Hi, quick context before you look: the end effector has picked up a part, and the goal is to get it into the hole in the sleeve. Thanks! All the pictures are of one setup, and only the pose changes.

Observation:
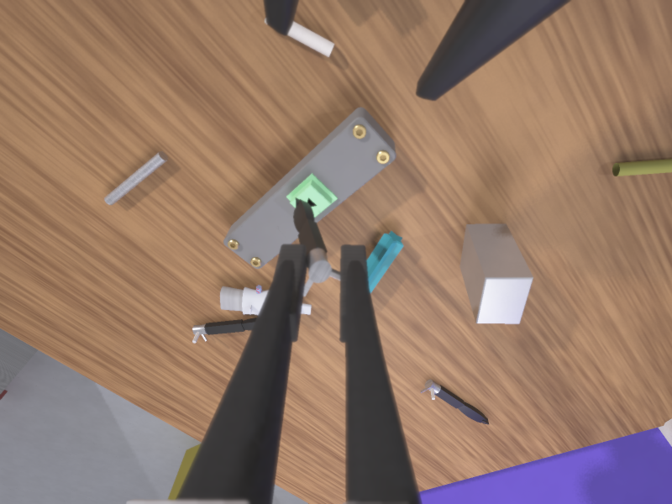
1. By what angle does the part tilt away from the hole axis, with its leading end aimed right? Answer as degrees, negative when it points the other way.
-10

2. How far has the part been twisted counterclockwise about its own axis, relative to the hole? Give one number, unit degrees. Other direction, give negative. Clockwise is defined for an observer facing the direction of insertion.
16

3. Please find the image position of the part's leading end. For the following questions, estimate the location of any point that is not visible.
[299, 202]

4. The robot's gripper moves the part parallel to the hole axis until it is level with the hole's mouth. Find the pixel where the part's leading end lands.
[301, 194]

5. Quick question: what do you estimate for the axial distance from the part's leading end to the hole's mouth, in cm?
0.84

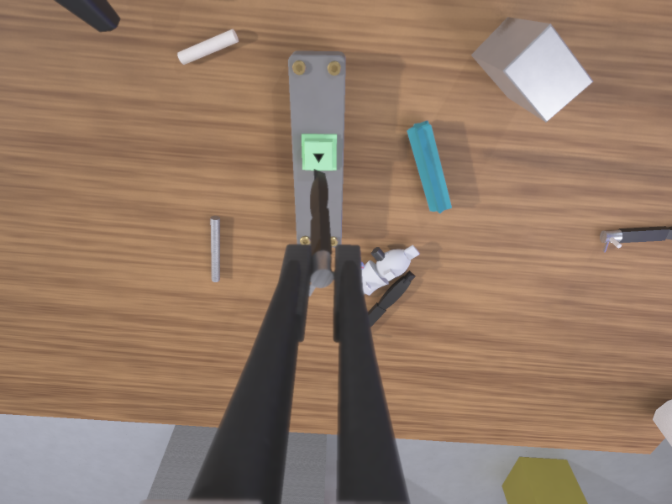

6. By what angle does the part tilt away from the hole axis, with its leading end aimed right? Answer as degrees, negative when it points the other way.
-5

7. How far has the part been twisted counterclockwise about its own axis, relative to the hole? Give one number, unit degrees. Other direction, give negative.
-25

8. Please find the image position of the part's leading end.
[318, 173]

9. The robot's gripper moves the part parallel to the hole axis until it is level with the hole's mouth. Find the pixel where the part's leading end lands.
[320, 154]

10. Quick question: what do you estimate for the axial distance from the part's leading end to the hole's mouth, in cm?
2.62

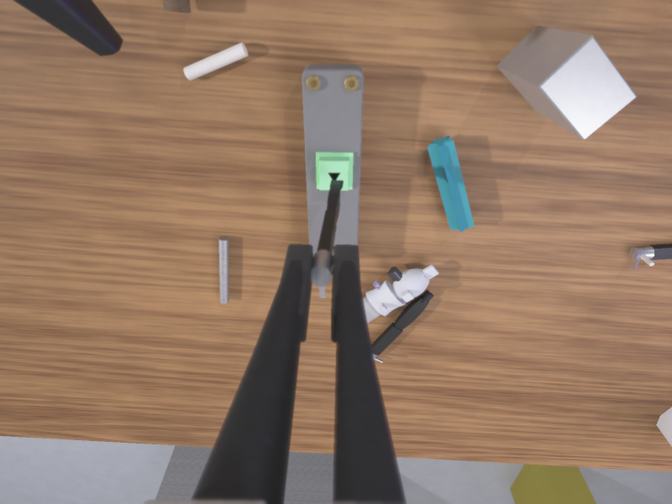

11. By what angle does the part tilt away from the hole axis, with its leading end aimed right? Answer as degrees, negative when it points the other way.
3

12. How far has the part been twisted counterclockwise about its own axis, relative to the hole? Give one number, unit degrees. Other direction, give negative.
0

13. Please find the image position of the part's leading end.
[337, 183]

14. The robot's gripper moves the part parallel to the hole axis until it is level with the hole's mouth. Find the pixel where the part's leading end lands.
[337, 176]

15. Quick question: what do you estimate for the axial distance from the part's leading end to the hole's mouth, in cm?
0.82

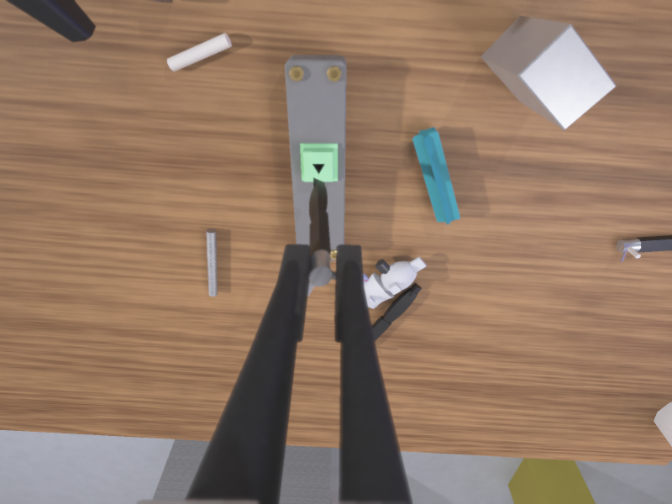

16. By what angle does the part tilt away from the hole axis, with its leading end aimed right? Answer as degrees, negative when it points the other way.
-4

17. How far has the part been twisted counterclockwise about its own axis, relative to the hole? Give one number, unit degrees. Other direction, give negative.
-27

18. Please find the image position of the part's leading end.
[317, 182]

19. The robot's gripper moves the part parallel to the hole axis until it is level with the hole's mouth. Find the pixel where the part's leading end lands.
[318, 174]

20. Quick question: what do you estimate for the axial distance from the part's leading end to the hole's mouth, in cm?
1.07

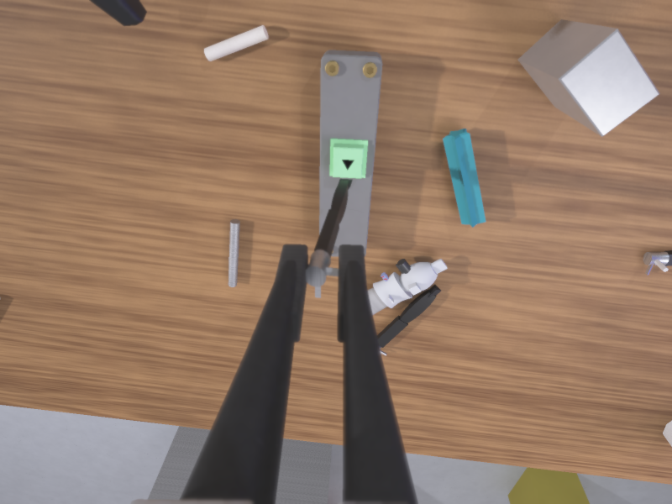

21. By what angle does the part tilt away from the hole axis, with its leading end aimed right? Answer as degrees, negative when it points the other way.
5

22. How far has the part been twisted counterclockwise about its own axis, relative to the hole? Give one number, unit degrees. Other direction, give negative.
2

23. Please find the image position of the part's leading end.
[346, 182]

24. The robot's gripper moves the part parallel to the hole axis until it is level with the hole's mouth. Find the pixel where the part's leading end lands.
[347, 172]

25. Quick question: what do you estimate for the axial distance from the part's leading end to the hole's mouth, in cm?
1.27

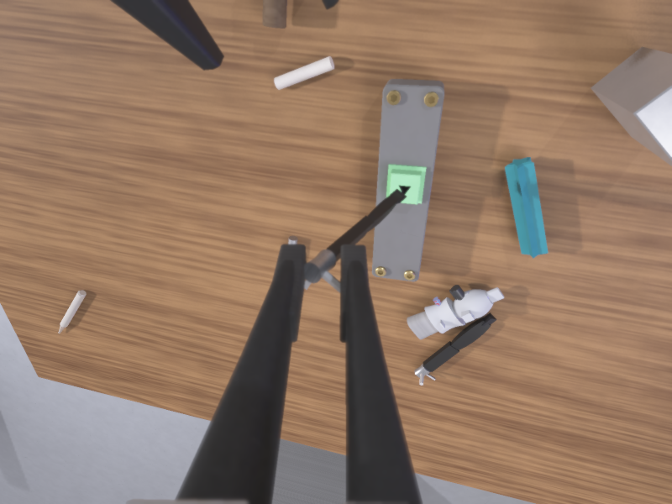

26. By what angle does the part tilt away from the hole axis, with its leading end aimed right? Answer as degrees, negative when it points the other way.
18

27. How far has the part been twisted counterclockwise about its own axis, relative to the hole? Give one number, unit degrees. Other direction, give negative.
-28

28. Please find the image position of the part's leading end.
[400, 195]

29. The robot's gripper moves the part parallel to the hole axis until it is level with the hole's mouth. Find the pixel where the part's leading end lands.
[403, 181]

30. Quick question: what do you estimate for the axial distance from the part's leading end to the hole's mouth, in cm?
1.62

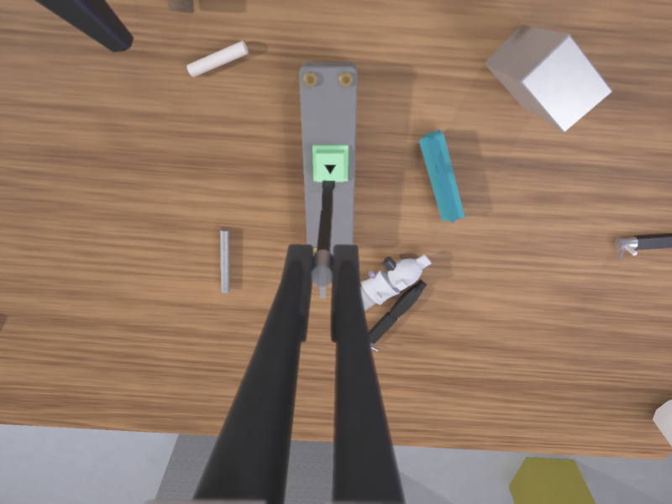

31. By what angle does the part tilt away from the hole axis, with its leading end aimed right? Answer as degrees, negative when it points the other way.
0

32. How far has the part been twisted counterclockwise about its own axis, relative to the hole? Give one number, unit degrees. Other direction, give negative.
0

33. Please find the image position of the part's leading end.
[329, 183]

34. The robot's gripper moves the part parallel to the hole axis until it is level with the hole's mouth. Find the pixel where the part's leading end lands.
[330, 168]

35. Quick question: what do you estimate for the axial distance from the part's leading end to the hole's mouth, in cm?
2.00
